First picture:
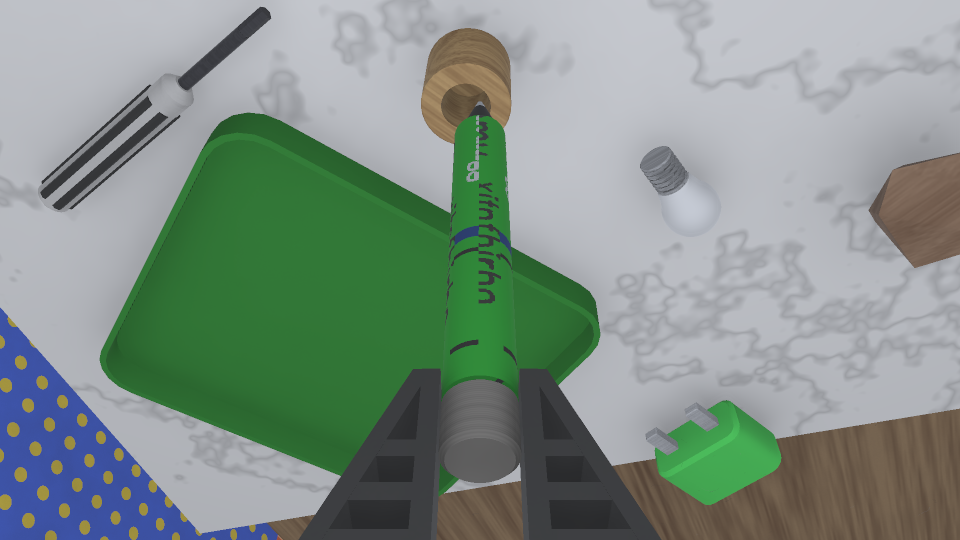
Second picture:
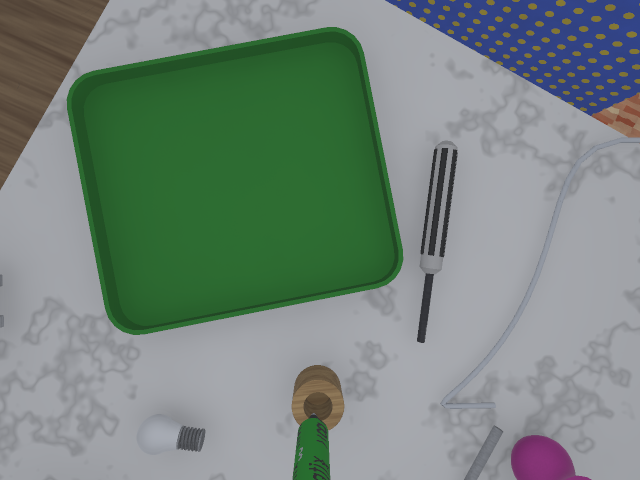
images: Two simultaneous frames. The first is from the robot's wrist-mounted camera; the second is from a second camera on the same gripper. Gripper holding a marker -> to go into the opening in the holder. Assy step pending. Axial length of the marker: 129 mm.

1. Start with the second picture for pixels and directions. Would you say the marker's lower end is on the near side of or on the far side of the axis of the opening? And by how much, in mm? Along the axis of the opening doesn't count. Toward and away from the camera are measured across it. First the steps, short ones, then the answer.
The second picture: leading end at (313, 414), opening at (318, 406)
The first picture: leading end at (480, 103), opening at (465, 106)
Let g be the gap along the axis, d the offset away from the second picture's camera, and s the offset to the right in the second picture
s ≈ -2.2 mm
In the second picture it looks 3.5 mm out along the axis: 0.36 g + 0.93 d + 0.01 s = 3.5
In the first picture it looks -1.3 mm out along the axis: 0.45 g - 0.69 d - 0.56 s = -1.3
Solving: g = 0.1 mm, d = 3.7 mm
=> far side, 3.7 mm

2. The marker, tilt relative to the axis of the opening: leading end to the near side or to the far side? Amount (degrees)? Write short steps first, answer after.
If it were straight, the marker would be seen about 22° from end-on
It's seen about 23° from end-on
Its back end leans 23 - 22 = 1° to the far side, so its leading end points to the near side
=> near side, 1°

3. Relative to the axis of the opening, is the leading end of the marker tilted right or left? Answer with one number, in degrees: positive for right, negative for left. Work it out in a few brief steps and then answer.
Leading end at (313, 414)
50 mm back along its center line: (311, 469)
If it were straight, that would be at (313, 467)
The difference has a component of 2.0 px left
At about 2.61 px/mm, that's 2.0 / 2.61 = 0.8 mm
Its back end leans asin(0.8 / 50) = 1° that way, so its leading end points right
=> 1
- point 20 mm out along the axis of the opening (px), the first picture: (463, 140)
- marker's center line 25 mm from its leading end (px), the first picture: (480, 146)
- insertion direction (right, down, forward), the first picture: [0.02, -0.62, 0.78]
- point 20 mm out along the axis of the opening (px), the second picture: (318, 423)
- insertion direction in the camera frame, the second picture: [-0.02, 0.01, 1.00]
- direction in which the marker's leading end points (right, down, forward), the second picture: [0.00, 0.00, 1.00]
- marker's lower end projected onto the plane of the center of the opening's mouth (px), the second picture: (313, 414)
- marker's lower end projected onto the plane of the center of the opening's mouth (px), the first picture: (480, 103)

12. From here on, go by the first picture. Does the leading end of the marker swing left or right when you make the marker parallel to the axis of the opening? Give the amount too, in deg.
right, 1°

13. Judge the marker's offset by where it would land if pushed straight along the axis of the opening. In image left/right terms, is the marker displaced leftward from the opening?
No

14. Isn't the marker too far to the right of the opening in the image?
Yes
